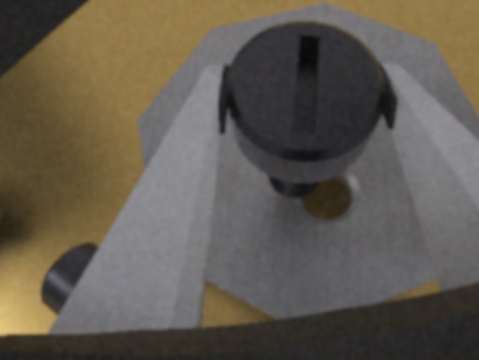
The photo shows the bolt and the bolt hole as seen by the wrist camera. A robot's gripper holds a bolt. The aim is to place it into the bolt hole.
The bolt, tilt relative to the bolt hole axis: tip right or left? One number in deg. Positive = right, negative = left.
-1.0
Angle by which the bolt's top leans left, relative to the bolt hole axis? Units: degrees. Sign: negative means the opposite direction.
-1.0
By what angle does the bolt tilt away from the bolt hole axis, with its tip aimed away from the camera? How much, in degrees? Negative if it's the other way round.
4.0
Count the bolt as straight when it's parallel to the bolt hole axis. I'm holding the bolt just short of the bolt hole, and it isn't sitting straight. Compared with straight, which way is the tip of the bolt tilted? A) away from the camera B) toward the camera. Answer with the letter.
A
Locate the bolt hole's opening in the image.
(327, 193)
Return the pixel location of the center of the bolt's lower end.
(294, 174)
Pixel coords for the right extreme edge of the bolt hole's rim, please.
(353, 197)
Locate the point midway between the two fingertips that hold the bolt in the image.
(302, 77)
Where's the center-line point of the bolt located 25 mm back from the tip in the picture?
(298, 146)
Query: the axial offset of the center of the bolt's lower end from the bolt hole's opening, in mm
14.7
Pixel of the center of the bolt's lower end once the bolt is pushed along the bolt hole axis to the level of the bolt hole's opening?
(293, 189)
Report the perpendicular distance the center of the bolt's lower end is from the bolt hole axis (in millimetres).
11.2
